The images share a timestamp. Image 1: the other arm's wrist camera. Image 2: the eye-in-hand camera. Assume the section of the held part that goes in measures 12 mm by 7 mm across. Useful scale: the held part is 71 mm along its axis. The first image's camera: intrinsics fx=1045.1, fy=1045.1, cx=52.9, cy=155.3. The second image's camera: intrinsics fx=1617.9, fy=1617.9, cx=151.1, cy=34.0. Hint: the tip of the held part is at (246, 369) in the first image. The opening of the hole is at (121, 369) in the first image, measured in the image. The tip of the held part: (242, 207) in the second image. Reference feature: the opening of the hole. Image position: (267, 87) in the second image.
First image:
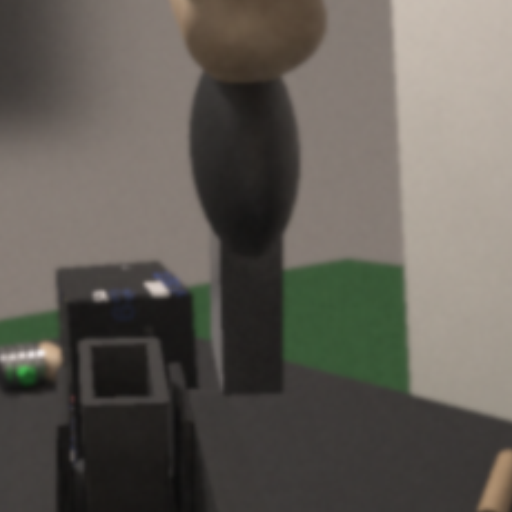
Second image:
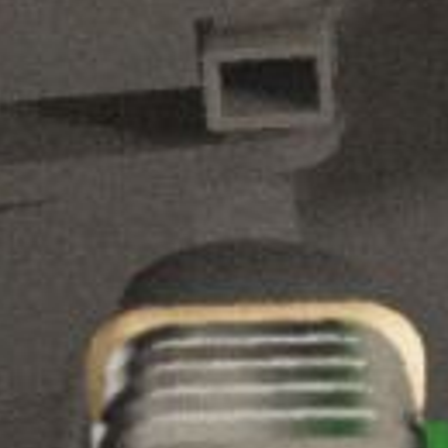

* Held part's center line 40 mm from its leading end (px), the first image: (241, 42)
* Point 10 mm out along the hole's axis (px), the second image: (269, 116)
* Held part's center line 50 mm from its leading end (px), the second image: (256, 406)
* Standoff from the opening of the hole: 1.8 mm
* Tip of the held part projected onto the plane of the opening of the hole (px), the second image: (242, 201)
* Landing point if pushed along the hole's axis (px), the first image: (246, 383)

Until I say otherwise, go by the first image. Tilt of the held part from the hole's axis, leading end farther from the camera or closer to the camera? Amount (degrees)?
Closer, 1 degree

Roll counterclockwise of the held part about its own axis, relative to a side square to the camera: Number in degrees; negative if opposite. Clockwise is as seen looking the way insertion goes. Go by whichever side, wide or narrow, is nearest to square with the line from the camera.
7

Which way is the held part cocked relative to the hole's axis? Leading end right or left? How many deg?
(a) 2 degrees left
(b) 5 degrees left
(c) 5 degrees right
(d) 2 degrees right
d

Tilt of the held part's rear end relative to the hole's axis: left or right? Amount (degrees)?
Left, 2 degrees

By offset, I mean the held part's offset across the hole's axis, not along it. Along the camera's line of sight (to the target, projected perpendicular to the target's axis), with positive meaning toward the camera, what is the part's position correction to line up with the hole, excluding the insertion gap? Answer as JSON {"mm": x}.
{"mm": -2.4}

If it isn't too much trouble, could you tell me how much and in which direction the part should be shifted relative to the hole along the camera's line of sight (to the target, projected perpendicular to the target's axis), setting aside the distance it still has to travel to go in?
2.4 mm away from the camera

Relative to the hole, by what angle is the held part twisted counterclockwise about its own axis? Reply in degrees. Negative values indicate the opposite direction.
-2

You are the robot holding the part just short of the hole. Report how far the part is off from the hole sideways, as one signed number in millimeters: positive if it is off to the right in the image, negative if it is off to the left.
+15.1 mm

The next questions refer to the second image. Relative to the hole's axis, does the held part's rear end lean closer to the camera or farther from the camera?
Closer

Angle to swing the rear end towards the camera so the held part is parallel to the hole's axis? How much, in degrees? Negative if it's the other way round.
-2
